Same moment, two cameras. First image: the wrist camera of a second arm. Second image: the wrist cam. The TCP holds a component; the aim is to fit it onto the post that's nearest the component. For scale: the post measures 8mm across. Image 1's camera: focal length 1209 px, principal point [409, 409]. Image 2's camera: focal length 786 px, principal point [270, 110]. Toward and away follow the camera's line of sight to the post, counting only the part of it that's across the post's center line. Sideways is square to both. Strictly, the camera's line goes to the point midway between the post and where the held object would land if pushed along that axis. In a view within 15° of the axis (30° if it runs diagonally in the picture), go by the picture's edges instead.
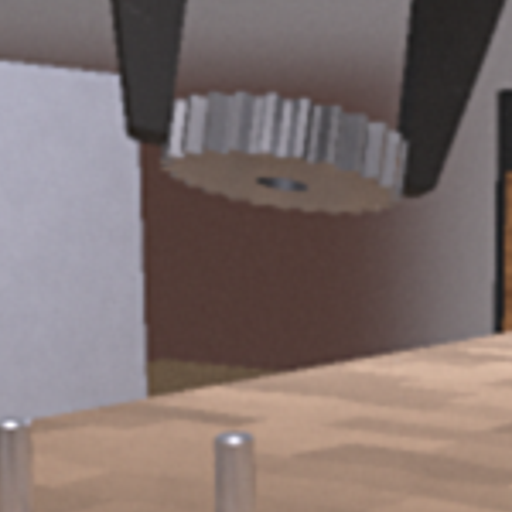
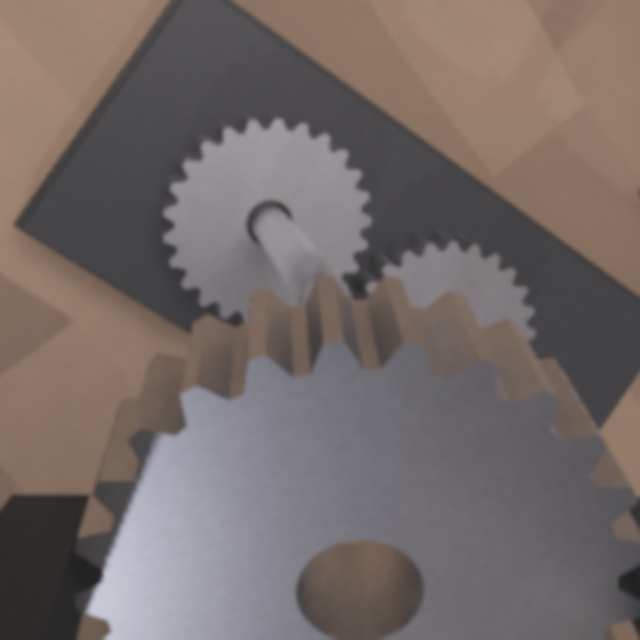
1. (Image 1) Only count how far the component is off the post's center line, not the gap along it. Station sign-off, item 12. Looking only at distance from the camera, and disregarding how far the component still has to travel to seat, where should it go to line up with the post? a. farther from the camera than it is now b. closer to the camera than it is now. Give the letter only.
b
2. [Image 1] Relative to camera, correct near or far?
Near
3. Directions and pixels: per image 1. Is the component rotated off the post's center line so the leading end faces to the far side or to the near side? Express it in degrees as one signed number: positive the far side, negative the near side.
-12
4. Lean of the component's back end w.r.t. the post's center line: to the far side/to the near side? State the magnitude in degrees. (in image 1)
12° to the far side
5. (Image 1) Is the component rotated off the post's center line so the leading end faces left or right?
Left
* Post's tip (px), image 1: [234, 435]
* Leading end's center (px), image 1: [282, 184]
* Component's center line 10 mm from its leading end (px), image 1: [288, 133]
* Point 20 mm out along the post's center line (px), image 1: [232, 333]
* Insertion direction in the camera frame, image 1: [-0.01, 0.99, 0.17]
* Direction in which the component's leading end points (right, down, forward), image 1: [-0.12, 0.99, -0.05]
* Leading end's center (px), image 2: [348, 498]
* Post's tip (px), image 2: [328, 302]
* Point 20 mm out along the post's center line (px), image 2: [366, 353]
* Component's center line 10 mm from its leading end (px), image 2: [359, 588]
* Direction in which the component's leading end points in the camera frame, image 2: [0.00, -0.27, 0.96]
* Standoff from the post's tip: 48.7 mm
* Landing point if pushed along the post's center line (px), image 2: [261, 314]
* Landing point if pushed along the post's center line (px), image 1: [285, 430]
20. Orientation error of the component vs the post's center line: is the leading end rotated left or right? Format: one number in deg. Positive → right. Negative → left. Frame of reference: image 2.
14
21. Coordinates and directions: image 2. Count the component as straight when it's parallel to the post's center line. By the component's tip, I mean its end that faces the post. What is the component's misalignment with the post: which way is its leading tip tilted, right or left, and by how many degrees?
Right, 14 degrees
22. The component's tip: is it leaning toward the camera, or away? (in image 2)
toward
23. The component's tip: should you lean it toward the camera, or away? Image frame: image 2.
away
